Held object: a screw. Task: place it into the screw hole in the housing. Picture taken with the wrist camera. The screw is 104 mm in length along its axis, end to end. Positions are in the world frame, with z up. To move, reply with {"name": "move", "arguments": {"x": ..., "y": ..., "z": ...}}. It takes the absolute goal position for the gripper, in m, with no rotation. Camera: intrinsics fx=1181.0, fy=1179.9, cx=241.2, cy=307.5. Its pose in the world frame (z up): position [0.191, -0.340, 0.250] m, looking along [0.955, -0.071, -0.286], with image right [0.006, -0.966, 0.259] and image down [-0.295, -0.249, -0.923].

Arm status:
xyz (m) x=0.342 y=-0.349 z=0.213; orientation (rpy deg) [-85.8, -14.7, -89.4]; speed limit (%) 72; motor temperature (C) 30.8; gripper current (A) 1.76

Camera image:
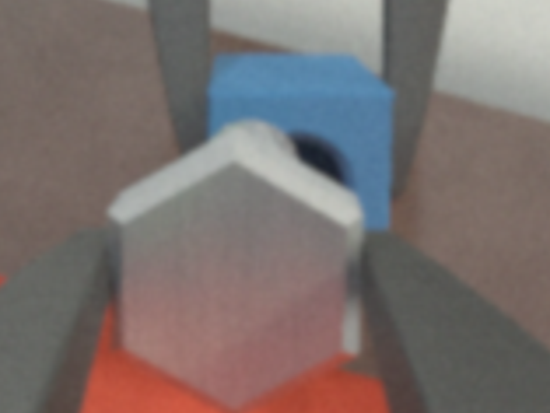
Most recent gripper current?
1.76 A

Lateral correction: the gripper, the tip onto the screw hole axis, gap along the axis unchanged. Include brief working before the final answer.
Now at x=0.342 y=-0.349 z=0.213
Move by x=0.000 y=-0.011 z=-0.003
x: 0.342 + 0.000 = 0.342
y: -0.349 - 0.011 = -0.360
z: 0.213 - 0.003 = 0.210
Final answer: {"name": "move", "arguments": {"x": 0.342, "y": -0.360, "z": 0.210}}
